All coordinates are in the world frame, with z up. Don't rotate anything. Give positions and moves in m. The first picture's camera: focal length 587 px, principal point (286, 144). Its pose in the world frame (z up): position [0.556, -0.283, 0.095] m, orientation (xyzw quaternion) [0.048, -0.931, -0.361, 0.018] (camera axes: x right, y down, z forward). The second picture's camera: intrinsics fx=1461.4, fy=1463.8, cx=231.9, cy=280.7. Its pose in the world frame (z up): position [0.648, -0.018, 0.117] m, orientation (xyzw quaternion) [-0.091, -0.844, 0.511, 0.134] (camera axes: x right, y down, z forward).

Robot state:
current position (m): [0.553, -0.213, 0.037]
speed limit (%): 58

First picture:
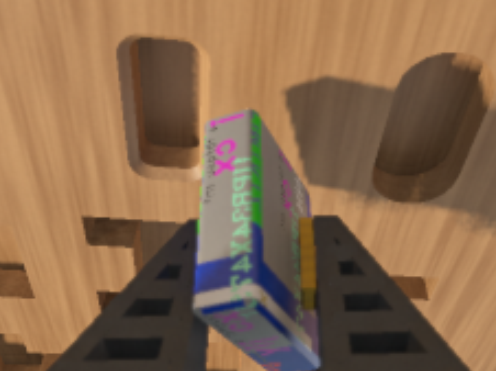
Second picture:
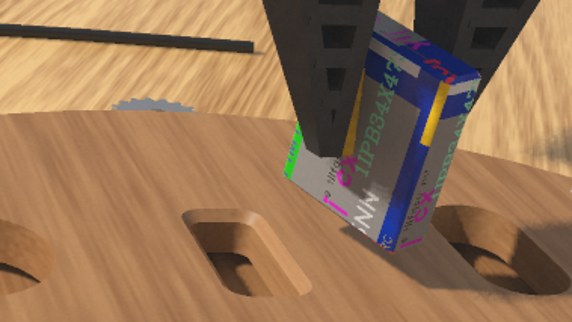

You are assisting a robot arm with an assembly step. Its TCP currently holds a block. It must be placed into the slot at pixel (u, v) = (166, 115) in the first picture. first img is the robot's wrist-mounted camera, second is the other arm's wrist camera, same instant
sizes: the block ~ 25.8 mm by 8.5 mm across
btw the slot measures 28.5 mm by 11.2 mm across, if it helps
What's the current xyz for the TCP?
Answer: [0.553, -0.213, 0.037]
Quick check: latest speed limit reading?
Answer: 58%
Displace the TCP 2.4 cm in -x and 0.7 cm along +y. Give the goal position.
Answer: [0.529, -0.206, 0.037]
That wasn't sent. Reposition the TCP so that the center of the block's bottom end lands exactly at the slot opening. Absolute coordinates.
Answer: [0.570, -0.214, 0.029]
